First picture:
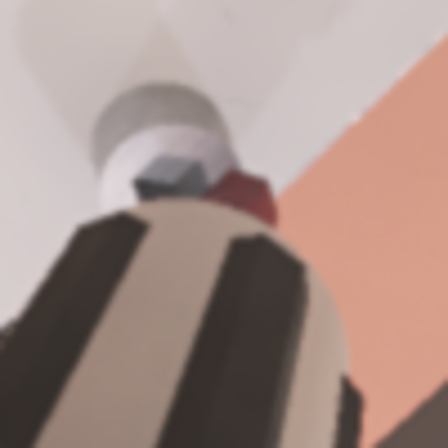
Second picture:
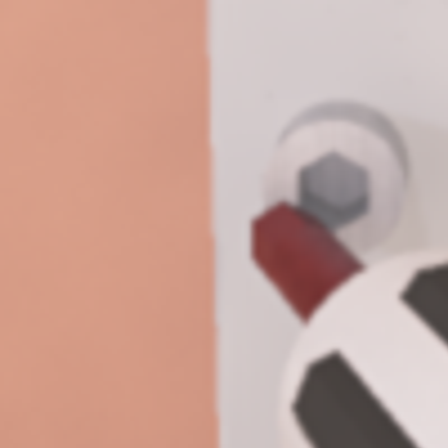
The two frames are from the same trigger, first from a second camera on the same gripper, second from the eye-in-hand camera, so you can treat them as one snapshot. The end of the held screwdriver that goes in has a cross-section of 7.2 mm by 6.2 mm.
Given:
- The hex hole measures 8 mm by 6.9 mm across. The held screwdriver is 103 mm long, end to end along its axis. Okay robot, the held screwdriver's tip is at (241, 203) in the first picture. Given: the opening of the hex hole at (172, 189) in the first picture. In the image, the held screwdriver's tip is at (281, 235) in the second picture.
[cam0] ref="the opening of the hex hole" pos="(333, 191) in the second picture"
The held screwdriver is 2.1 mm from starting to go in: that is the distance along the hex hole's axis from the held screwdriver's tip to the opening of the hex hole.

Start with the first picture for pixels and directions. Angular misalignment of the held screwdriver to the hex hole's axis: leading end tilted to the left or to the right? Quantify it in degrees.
Right, 10°
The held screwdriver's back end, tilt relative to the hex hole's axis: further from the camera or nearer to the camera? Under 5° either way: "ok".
Nearer
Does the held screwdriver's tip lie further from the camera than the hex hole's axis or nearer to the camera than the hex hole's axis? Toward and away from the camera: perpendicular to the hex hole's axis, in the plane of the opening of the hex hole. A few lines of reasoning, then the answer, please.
The first picture: leading end at (241, 203), hex hole at (172, 189)
The second picture: leading end at (281, 235), hex hole at (333, 191)
Let g be the gap along the axis, d the offset away from the first picture's camera, and s the offset to the right in the first picture
s ≈ 5.7 mm
In the first picture it looks 2.8 mm out along the axis: 0.47 g + 0.88 d - 0.03 s = 2.8
In the second picture it looks -3.5 mm across the axis (right is positive): -0.97 d - 0.24 s = -3.5
Solving: g = 2.2 mm, d = 2.2 mm
Answer: Further
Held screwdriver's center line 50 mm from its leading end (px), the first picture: (178, 373)
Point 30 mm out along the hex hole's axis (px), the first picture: (221, 361)
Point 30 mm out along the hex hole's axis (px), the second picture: (304, 285)
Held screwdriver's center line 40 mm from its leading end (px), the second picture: (407, 376)
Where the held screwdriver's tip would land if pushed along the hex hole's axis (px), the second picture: (283, 229)
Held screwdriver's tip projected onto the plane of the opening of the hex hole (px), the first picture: (237, 192)
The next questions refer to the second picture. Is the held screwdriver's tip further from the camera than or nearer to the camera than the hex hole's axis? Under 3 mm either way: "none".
Further
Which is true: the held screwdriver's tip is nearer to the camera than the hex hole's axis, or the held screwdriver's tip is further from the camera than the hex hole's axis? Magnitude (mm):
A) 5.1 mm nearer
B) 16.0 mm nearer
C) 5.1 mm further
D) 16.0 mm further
C
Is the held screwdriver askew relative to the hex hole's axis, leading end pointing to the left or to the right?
Left
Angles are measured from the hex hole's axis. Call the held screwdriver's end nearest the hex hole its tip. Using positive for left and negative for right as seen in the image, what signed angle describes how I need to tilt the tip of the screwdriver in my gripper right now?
-19°
